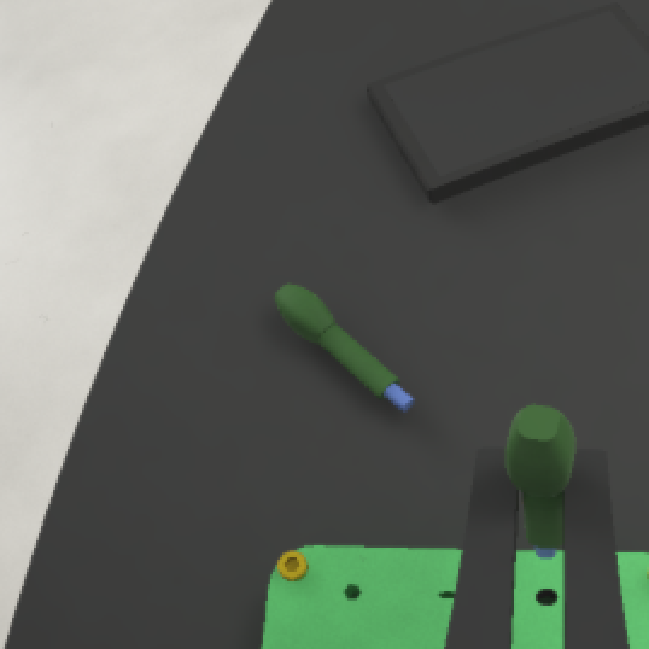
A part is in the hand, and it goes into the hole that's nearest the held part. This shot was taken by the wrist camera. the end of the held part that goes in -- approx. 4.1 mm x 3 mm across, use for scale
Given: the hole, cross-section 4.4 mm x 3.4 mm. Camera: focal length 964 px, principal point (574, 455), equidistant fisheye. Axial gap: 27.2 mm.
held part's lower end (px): (545, 551)
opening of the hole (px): (546, 597)
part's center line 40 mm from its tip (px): (540, 454)
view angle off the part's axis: 22°
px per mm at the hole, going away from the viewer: 4.4
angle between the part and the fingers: 70°
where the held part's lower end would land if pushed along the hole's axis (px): (545, 593)

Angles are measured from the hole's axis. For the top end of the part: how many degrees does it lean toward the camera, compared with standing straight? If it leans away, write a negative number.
-2°

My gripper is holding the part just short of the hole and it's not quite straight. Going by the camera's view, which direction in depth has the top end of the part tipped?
Away from the camera

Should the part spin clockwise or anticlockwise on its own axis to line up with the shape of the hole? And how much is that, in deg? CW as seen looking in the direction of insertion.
Can't tell exactly from this view: somewhere between 2° clockwise and 30° anticlockwise. A closer look or another angle would help.

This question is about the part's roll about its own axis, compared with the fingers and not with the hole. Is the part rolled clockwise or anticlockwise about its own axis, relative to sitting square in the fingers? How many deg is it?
Unclear from this view: somewhere between 21° clockwise and 11° anticlockwise. A closer look or another angle would help.
